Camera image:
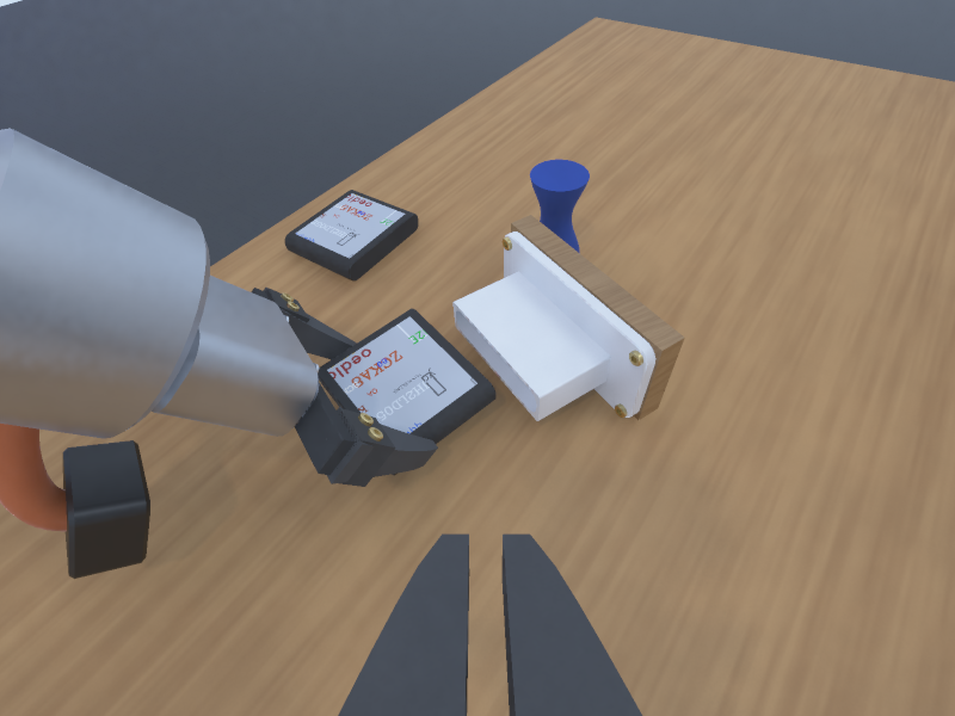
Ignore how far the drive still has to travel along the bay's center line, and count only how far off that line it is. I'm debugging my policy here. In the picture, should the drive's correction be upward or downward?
Downward
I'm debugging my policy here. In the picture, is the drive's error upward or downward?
Upward
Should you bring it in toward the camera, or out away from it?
In toward the camera
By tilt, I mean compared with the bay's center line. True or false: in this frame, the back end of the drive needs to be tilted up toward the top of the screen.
True
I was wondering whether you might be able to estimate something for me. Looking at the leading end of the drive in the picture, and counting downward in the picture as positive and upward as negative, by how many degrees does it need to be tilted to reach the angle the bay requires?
+8°
